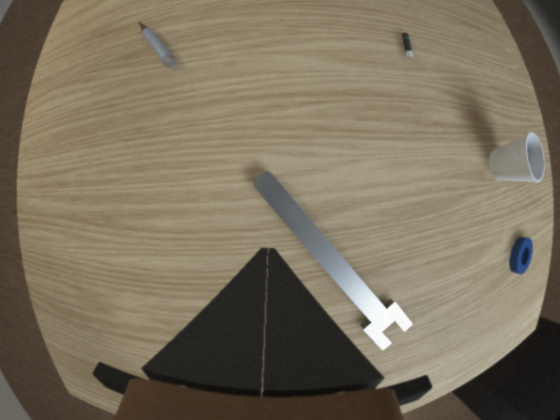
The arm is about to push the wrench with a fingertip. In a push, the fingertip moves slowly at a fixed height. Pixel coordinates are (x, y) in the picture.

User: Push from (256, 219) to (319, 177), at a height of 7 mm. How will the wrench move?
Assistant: It slides, and turns clockwise by about 20° (seen from above).
